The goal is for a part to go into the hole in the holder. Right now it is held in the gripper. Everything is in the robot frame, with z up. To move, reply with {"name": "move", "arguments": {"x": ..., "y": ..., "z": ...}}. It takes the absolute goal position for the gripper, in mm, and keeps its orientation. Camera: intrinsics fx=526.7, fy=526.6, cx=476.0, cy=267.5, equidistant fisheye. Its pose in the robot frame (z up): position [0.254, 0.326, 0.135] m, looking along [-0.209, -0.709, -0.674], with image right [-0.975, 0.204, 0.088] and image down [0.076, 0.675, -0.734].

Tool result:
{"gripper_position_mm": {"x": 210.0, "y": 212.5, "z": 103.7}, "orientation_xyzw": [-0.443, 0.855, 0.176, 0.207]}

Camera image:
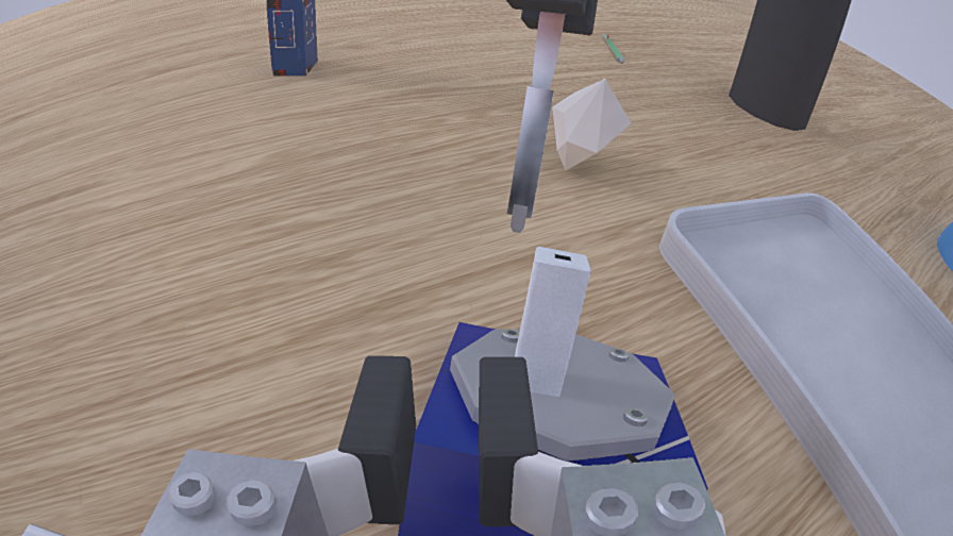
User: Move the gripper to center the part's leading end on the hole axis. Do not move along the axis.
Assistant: {"name": "move", "arguments": {"x": 202.3, "y": 226.3, "z": 108.2}}
